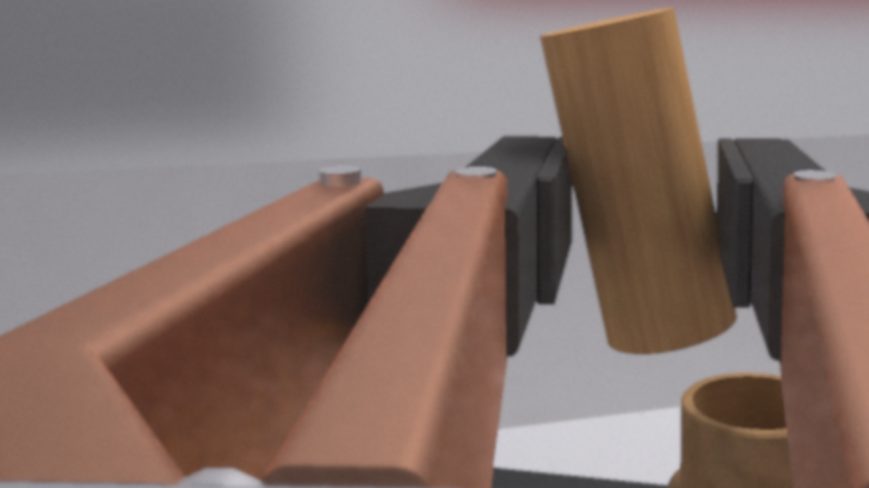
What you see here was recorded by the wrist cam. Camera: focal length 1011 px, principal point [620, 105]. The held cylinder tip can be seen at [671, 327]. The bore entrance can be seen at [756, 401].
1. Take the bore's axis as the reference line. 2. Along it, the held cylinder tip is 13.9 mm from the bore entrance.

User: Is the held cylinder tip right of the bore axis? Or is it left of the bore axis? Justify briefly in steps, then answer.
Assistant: Leading end at [671, 327], bore at [756, 401]
Gap along the axis ≈ 13.9 mm
Pushed straight in, it lands at [670, 414]
Its miss has a component of 85.6 px left
Scale that way ≈ 6.47 px/mm
Offset = 85.6 / 6.47 = 13.2 mm
=> left
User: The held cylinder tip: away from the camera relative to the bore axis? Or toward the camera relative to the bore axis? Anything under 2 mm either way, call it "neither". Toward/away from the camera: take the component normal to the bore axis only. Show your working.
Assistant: Leading end at [671, 327], bore at [756, 401]
Gap along the axis ≈ 13.9 mm
Pushed straight in, it lands at [670, 414]
Its miss has a component of 17.4 px toward the camera
Scale that way ≈ 2.73 px/mm
Offset = 17.4 / 2.73 = 6.4 mm
=> toward
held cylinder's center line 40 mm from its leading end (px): [616, 69]
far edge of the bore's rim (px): [754, 376]
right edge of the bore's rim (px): [821, 404]
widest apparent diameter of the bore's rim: 129 px
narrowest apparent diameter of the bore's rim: 53 px
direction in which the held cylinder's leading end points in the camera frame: [0.21, 0.97, 0.12]
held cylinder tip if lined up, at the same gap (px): [758, 316]
